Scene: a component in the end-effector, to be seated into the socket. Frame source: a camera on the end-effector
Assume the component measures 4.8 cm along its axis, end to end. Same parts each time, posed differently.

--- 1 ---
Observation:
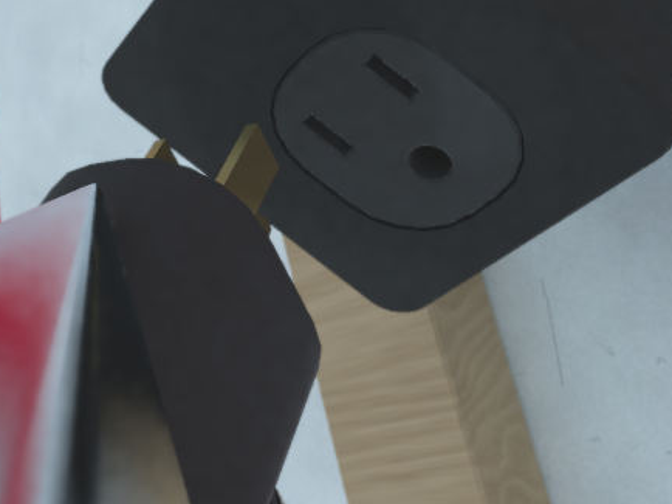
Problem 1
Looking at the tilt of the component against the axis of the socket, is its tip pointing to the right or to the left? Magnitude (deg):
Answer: Right, 0.1°

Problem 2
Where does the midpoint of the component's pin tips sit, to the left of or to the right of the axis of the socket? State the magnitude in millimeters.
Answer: Left, 14.4 mm
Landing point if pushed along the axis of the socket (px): (264, 128)

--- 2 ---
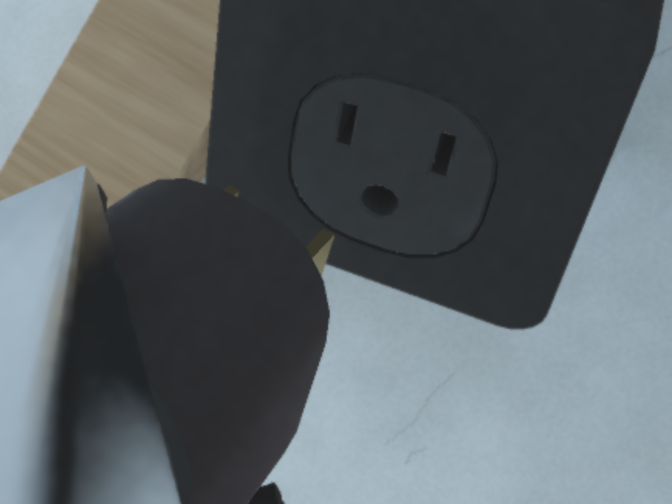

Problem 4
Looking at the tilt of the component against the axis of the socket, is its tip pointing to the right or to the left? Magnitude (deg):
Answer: Right, 9.2°

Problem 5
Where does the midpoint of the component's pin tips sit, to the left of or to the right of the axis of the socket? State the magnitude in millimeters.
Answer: Left, 8.3 mm
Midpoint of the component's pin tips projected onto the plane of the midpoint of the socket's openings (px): (317, 168)

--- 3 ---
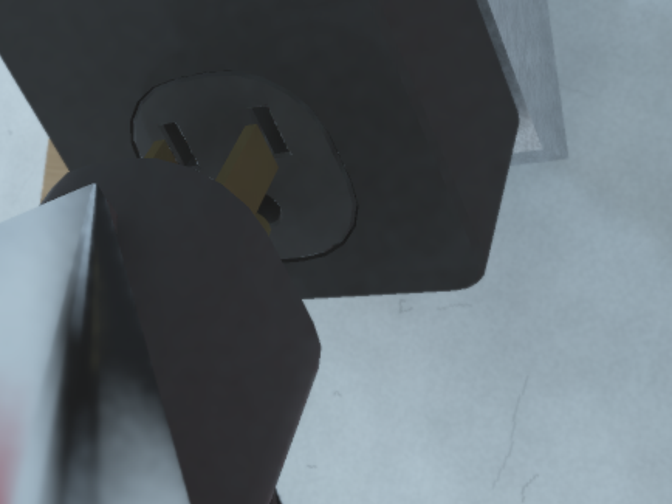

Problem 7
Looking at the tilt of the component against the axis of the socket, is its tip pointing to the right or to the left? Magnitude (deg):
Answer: 0.0°

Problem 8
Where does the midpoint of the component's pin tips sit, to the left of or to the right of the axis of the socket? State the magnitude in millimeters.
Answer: 0.0 mm
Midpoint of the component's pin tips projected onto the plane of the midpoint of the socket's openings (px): (240, 173)
